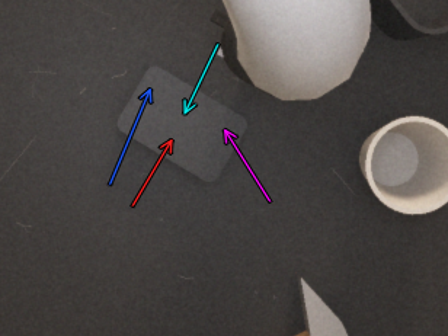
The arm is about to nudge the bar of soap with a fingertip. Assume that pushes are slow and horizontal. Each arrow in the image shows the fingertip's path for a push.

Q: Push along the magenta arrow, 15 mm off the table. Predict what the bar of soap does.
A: It slides, and turns counterclockwise by about 10° (seen from above).
